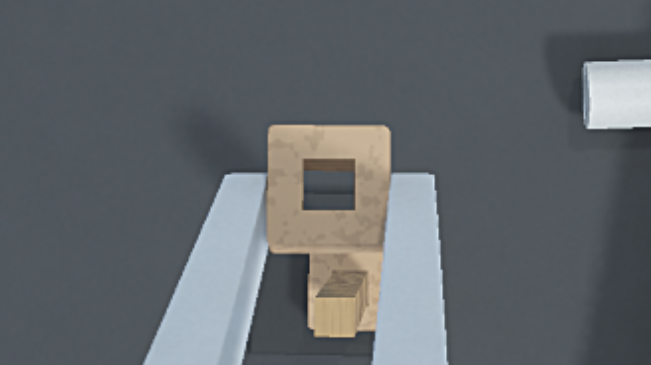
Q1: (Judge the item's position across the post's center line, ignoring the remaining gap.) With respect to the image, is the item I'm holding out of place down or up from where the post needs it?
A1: up
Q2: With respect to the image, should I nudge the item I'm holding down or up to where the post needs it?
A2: down
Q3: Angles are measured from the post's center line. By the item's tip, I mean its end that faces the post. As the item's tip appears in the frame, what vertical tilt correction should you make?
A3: Tip tilted up
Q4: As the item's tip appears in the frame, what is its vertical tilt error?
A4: Tip tilted down
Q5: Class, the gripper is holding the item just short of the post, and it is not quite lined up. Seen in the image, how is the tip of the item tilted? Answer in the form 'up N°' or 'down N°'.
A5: down 15°
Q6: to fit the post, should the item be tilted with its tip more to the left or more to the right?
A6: right
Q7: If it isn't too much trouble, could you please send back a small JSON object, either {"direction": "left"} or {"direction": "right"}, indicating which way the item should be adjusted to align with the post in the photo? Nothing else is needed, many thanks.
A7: {"direction": "left"}
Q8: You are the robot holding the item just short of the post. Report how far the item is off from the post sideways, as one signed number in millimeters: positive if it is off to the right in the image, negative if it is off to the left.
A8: +2.2 mm
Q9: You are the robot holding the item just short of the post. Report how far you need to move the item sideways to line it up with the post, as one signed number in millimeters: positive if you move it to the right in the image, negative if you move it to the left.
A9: -2.2 mm
